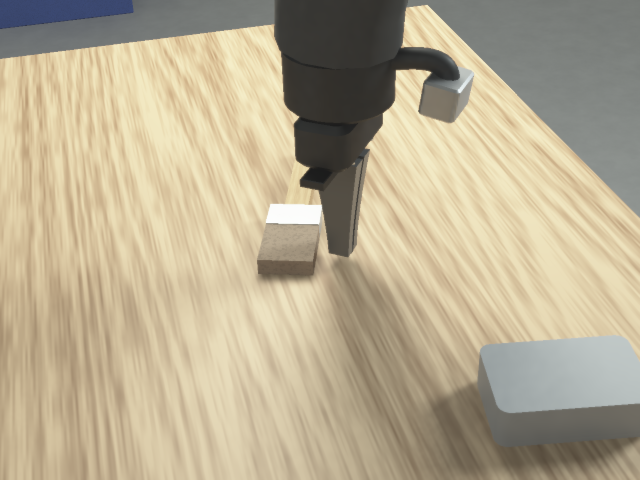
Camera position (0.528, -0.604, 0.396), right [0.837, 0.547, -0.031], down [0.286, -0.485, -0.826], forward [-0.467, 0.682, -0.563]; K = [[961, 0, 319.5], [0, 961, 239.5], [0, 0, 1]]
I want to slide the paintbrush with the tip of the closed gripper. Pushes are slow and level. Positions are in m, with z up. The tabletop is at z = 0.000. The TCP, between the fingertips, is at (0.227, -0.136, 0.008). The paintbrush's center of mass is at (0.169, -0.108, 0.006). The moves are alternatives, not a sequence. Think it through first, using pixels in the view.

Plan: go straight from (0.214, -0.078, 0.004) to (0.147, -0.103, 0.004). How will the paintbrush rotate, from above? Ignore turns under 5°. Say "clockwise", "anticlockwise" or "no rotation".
Center of mass: (296, 211)
Path: (369, 211) to (277, 203)
Looking along the push, its line passes 0.013 m right of the center of mass.
Pushing on the right turns it counterclockwise.
Answer: anticlockwise

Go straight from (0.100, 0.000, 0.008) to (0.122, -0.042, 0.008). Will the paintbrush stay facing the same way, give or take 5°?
Center of mass: (296, 211)
Path: (301, 129) to (294, 156)
Looking along the push, its line passes 0.011 m right of the center of mass.
The fingertip meets that side 45° from head-on, so it slides along it, and the force ends up near the center of mass.
Answer: Yes
